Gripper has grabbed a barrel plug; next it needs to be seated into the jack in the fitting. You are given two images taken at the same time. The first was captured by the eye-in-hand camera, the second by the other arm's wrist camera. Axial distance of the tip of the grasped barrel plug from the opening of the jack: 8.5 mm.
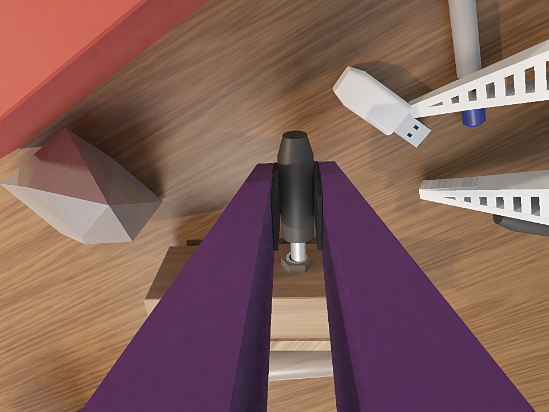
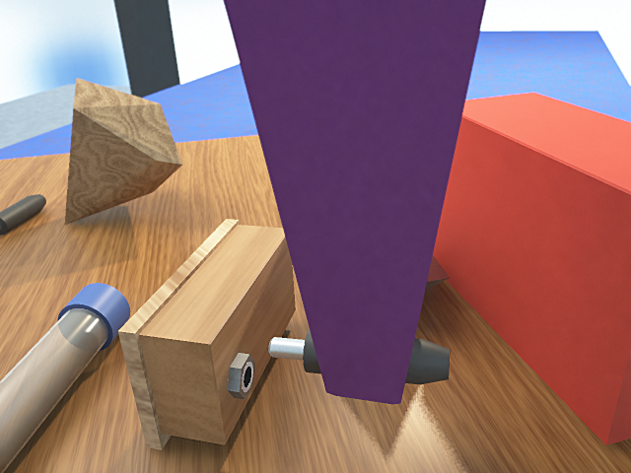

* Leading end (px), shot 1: (298, 258)
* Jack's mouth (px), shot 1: (296, 257)
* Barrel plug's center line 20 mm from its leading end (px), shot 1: (297, 212)
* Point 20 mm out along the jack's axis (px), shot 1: (295, 214)
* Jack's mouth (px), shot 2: (247, 376)
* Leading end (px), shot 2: (270, 346)
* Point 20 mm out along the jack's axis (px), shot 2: (313, 386)
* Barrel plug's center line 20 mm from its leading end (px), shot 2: (341, 353)
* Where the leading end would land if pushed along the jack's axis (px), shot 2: (242, 343)
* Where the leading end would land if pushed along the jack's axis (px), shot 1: (298, 276)
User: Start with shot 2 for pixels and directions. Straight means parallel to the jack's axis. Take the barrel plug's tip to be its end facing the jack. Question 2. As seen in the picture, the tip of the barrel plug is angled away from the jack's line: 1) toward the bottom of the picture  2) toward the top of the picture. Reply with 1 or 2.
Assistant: 1
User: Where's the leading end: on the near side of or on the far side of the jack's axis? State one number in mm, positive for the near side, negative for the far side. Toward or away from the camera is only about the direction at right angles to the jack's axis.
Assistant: 8.9
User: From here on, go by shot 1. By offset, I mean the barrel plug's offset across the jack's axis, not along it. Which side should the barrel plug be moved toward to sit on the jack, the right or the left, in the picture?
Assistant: left
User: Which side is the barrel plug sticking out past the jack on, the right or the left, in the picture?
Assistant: right
